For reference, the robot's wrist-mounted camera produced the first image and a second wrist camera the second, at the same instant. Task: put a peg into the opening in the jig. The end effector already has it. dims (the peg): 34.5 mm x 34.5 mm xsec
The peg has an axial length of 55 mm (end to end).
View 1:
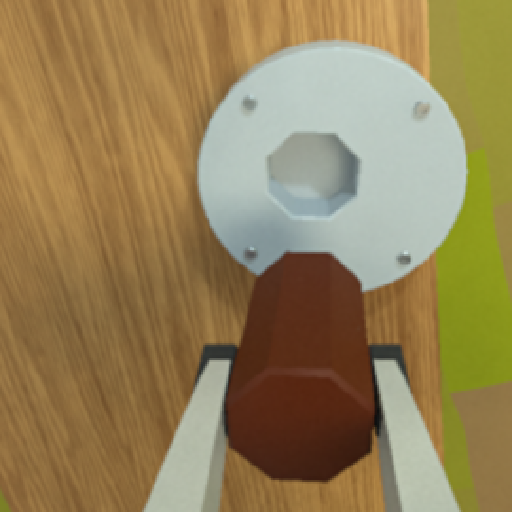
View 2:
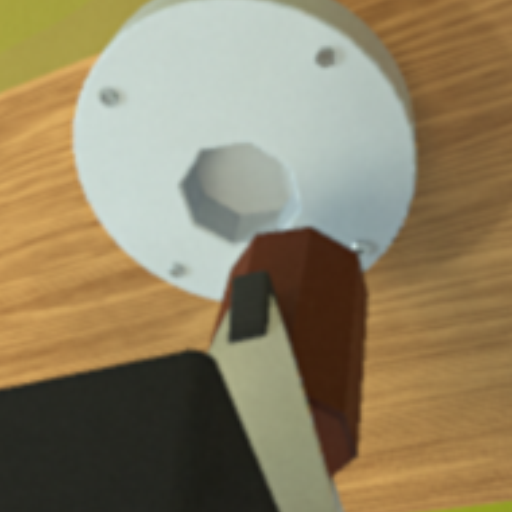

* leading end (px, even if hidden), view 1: [308, 296]
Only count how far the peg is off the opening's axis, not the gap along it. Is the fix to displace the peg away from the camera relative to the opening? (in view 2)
Yes
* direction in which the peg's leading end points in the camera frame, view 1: [0.05, -0.35, 0.94]
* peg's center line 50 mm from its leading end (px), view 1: [300, 414]
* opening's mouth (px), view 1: [312, 177]
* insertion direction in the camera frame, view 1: [0.02, -0.38, 0.93]
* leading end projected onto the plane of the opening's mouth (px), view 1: [309, 230]
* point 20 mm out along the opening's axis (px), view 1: [312, 199]
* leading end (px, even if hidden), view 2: [300, 278]
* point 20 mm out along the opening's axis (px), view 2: [230, 233]
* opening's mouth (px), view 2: [240, 197]
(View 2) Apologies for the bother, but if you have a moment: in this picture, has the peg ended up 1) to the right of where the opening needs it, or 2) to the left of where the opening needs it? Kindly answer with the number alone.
1
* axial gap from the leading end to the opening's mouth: 45.6 mm
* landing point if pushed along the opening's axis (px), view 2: [312, 188]
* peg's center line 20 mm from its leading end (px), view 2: [291, 331]
